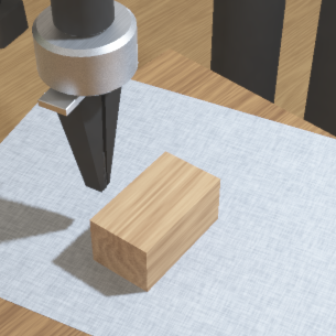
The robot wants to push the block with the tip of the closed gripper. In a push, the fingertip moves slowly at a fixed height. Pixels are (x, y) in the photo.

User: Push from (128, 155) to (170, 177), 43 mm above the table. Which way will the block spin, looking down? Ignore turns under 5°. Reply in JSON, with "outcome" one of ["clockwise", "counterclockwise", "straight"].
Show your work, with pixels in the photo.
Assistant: In the photo, it goes mostly right.
The center of mass is at (156, 219). Projected to the push's height, it's at (156, 202).
The push's line passes above the center of mass.
Pushing right, above the center of mass, turns it clockwise.
Answer: {"outcome": "clockwise"}
